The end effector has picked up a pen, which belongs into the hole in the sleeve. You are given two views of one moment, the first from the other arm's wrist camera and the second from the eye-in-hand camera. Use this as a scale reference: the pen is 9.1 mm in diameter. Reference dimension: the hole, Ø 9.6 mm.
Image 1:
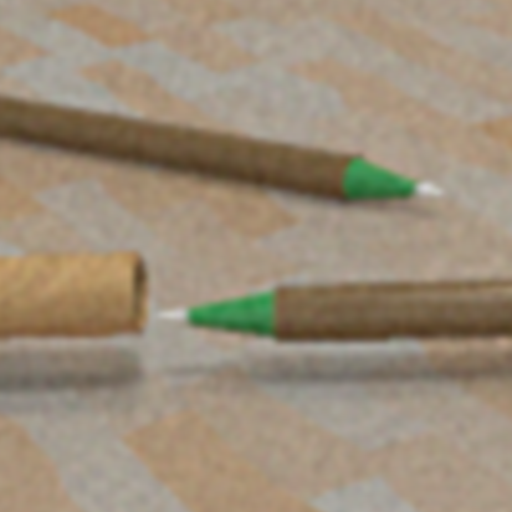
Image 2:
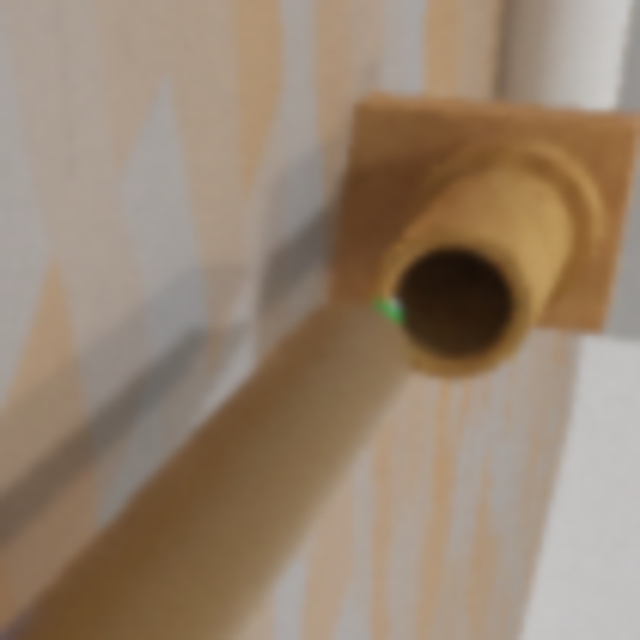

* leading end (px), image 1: [157, 317]
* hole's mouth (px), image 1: [141, 293]
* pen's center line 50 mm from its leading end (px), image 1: [483, 309]
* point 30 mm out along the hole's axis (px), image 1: [335, 288]
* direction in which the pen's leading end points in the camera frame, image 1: [-0.99, 0.03, 0.13]
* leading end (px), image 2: [391, 305]
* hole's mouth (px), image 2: [449, 305]
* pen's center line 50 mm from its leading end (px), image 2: [246, 488]
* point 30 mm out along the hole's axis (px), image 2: [385, 400]
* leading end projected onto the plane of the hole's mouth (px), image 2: [395, 300]
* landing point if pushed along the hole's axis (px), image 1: [144, 317]
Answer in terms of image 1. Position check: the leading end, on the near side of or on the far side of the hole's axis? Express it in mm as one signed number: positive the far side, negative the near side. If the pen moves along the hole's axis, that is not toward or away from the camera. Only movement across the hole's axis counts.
2.0
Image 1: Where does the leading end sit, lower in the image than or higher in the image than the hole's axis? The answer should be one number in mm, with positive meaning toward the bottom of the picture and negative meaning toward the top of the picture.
3.8
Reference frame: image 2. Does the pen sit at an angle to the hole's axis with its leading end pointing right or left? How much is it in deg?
0°
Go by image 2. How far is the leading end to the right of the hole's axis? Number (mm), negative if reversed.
-4.3
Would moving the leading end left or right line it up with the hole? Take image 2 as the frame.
right
